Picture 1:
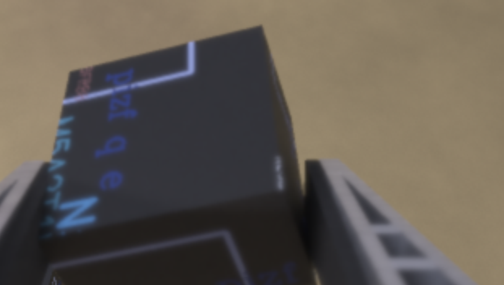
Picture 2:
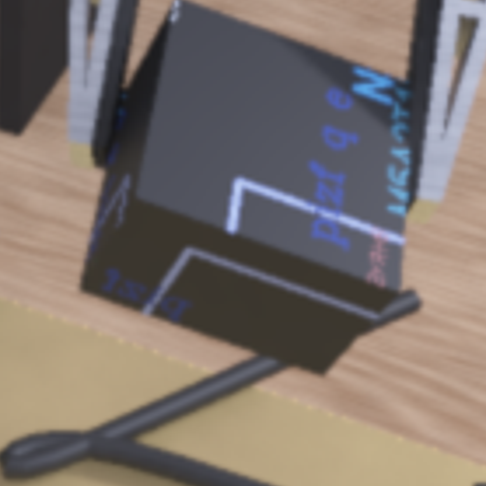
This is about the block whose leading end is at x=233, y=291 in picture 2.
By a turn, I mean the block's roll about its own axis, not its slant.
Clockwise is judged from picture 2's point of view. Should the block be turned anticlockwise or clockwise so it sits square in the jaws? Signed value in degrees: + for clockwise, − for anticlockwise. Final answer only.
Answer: -16
